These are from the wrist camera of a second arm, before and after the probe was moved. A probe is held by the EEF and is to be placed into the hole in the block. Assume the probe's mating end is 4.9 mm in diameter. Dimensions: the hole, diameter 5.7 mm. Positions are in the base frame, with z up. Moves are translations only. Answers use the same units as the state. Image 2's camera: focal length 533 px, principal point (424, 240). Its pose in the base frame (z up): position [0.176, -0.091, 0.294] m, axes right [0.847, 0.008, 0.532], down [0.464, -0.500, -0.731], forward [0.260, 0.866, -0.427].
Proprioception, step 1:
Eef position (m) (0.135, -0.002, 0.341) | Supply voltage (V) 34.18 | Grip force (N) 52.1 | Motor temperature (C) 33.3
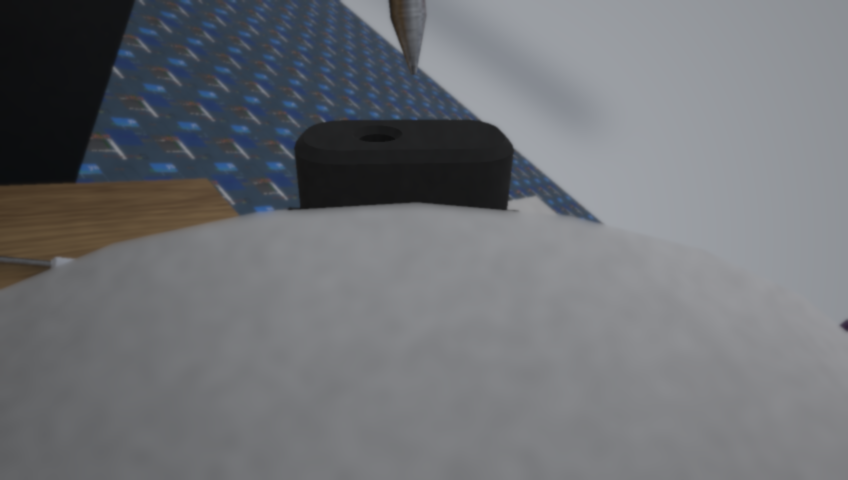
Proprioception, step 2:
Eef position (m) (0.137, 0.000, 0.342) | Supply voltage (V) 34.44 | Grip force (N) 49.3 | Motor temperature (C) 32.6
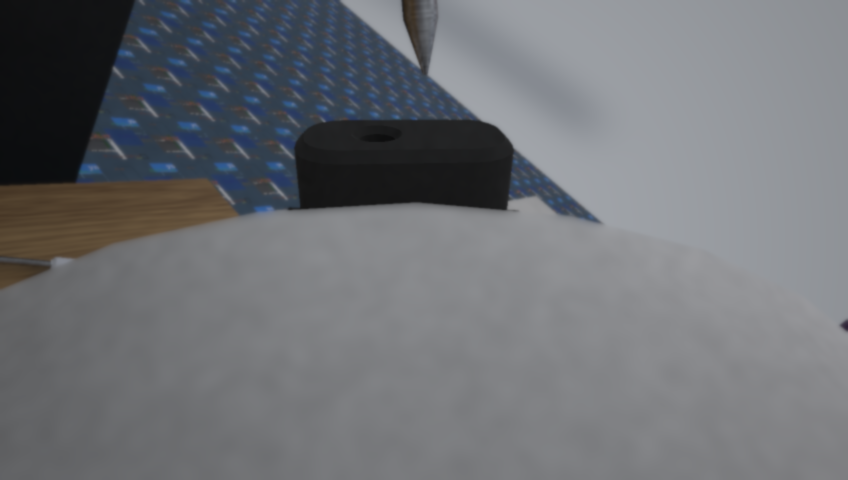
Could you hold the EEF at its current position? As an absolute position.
(0.137, 0.000, 0.342)
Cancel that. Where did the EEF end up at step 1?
(0.135, -0.002, 0.341)
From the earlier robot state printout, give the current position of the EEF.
(0.137, 0.000, 0.342)
